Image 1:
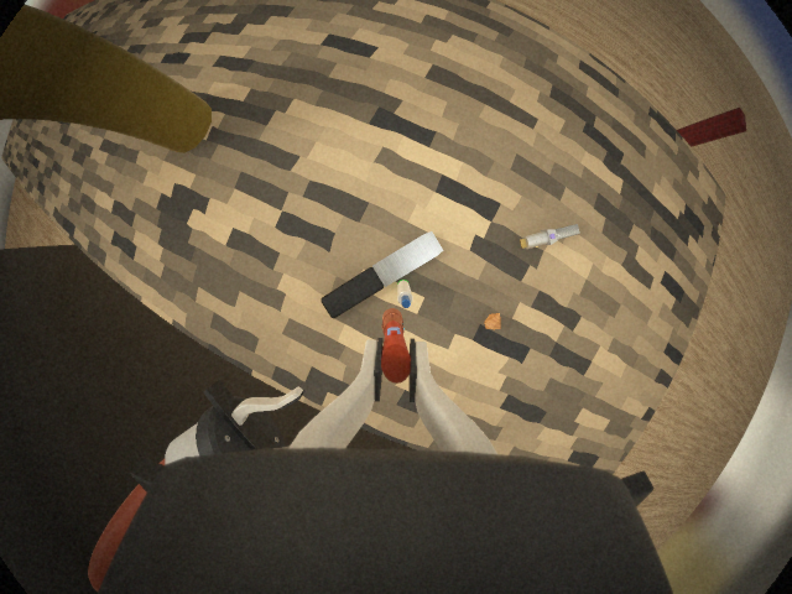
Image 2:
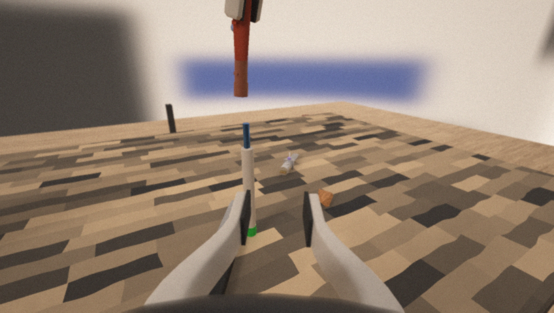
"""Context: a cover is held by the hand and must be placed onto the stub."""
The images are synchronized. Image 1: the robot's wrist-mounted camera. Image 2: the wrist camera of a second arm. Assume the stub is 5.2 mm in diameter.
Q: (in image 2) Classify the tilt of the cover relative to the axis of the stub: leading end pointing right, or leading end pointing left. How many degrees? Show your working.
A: Leading end at (240, 96)
30 mm back along its center line: (241, 50)
If it were straight, that would be at (238, 49)
The difference has a component of 2.7 px right
At about 1.53 px/mm, that's 2.7 / 1.53 = 1.8 mm
Its rear end leans asin(1.8 / 30) = 3° that way, so its leading end points left
So: left, 3°
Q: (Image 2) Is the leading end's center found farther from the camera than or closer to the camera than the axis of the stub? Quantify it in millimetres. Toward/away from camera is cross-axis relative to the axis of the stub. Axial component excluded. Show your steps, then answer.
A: Leading end at (240, 96), stub at (245, 123)
Gap along the axis ≈ 21.5 mm
Pushed straight on, it lands at (242, 125)
Its miss has a component of 2.6 px closer to the camera
Scale that way ≈ 0.34 px/mm
Offset = 2.6 / 0.34 = 7.6 mm
So: closer, 7.6 mm
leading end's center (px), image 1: (392, 317)
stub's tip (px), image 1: (406, 304)
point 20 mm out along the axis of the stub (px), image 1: (407, 310)
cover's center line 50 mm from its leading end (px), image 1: (395, 354)
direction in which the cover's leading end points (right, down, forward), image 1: [-0.03, -0.19, 0.98]
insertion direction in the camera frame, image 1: [0.01, -0.15, 0.99]
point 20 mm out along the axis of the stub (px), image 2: (244, 96)
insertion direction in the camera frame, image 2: [0.00, 0.92, 0.38]
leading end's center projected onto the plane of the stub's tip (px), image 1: (393, 309)
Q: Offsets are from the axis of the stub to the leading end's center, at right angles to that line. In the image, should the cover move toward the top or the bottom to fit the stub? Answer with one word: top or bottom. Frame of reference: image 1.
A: top
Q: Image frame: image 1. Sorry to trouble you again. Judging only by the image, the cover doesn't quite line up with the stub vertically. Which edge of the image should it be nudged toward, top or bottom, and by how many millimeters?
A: Top, 3.2 mm
